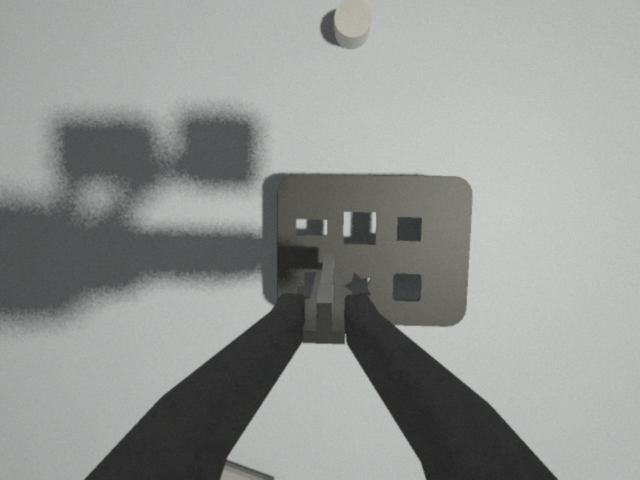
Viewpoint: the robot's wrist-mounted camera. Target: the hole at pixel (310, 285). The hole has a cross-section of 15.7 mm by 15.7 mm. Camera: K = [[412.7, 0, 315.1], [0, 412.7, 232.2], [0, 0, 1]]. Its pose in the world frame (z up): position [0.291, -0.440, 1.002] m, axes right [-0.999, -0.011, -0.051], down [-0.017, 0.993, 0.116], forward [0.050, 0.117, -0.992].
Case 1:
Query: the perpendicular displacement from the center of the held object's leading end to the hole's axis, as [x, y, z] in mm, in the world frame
[11.5, 16.4, 0.0]
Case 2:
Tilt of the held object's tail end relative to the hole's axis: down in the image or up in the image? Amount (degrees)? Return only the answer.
0°
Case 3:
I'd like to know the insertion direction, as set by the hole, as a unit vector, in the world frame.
[0.00, 0.00, -1.00]
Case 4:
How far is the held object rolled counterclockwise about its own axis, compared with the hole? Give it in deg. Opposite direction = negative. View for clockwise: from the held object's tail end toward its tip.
0
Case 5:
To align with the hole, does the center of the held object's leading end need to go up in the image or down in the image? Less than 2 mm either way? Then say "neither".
Down
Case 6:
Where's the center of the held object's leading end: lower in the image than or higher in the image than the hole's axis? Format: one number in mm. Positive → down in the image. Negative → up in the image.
-16
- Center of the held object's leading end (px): (329, 266)
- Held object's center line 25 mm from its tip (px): (328, 275)
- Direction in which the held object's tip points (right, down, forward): [0.05, -0.11, 0.99]
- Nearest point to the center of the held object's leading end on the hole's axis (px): (308, 294)
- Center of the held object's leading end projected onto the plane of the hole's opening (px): (329, 259)
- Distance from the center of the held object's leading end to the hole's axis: 20 mm
